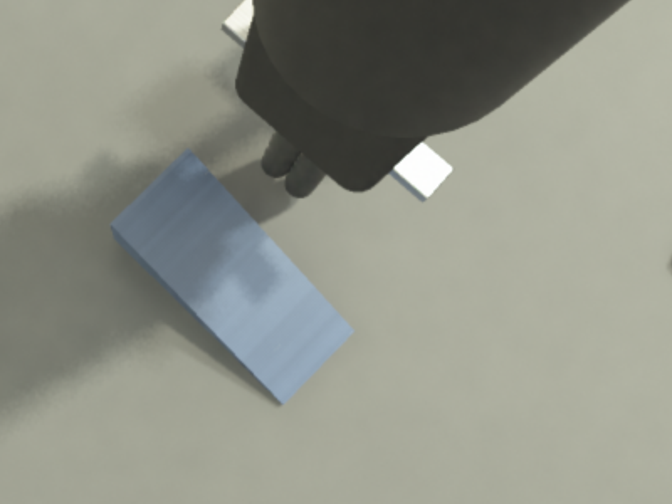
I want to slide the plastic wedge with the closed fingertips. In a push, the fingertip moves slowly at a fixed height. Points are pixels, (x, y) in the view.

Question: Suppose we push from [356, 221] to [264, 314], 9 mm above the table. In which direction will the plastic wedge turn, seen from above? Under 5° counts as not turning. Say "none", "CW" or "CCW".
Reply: CW
